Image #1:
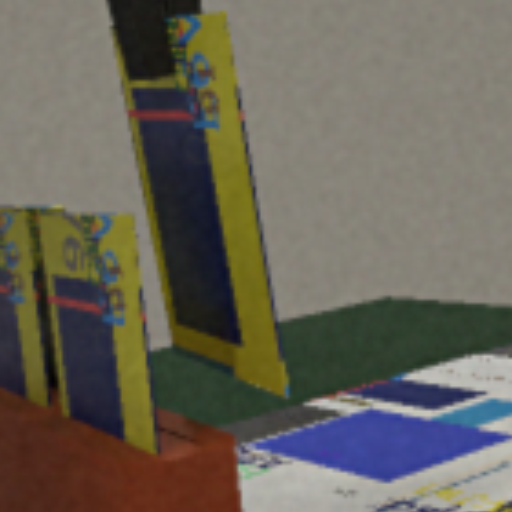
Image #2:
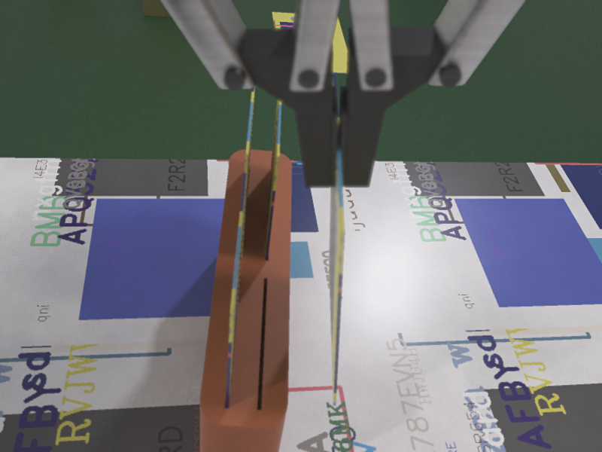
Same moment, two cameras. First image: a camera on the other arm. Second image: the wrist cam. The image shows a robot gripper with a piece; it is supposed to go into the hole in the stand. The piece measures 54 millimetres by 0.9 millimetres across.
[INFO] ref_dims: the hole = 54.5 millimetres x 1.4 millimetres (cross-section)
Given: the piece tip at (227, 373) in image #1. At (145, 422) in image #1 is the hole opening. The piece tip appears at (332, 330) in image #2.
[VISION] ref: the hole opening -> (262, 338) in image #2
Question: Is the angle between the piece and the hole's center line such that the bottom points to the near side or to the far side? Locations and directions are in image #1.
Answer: far side
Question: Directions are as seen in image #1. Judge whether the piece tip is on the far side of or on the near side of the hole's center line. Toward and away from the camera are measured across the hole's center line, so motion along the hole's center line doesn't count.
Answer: far side
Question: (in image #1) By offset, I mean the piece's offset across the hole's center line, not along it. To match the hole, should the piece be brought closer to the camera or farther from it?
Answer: Closer
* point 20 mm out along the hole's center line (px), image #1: (136, 341)
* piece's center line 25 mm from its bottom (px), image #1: (209, 277)
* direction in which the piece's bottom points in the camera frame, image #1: [0.18, 0.94, 0.29]
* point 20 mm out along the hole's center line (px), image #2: (266, 303)
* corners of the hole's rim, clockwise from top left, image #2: (263, 279), (267, 280), (261, 407), (257, 407)
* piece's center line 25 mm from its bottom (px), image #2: (333, 289)
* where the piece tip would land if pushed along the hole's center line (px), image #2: (328, 344)
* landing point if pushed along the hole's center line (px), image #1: (230, 404)
